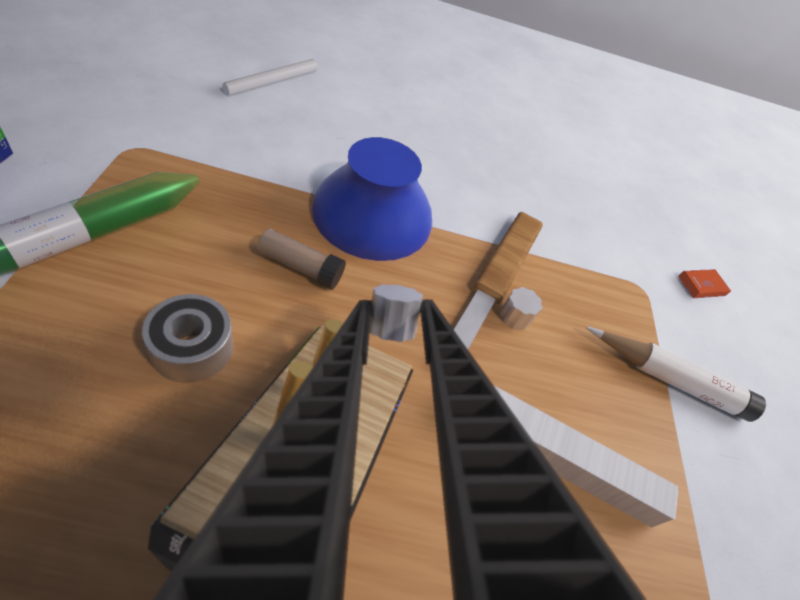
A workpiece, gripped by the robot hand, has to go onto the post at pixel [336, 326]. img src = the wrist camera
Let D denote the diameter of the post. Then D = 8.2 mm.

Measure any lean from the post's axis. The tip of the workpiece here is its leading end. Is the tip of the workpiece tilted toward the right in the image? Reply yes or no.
yes
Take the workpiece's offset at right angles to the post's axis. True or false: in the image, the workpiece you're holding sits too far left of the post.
False
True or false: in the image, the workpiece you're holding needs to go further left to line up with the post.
True
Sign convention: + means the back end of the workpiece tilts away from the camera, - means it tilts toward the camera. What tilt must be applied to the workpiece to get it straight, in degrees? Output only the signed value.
-10
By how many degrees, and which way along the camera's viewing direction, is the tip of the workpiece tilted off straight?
10° toward the camera
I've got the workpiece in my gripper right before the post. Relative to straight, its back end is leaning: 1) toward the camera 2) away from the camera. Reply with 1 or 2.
2
